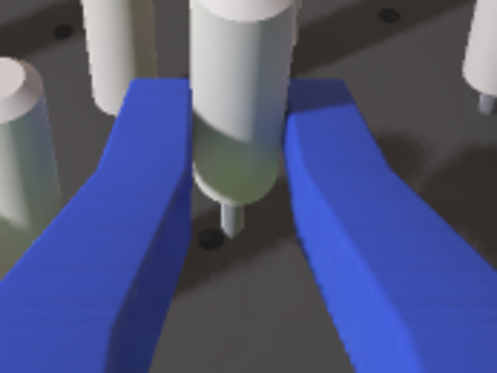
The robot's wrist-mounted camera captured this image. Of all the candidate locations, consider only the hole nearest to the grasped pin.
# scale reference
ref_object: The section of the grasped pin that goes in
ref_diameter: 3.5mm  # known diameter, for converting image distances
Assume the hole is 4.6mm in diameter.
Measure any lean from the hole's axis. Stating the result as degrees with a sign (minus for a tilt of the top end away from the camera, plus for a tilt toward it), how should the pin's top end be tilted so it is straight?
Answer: -13°

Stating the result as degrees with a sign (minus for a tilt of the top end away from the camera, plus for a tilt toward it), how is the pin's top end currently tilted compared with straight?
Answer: +13°

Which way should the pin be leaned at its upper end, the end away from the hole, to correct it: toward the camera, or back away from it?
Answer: Back away from it

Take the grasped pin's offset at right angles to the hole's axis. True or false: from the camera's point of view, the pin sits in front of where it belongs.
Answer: True

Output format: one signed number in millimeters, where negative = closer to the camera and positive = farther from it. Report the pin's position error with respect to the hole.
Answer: -6.6

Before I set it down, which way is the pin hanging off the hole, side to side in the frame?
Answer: Right
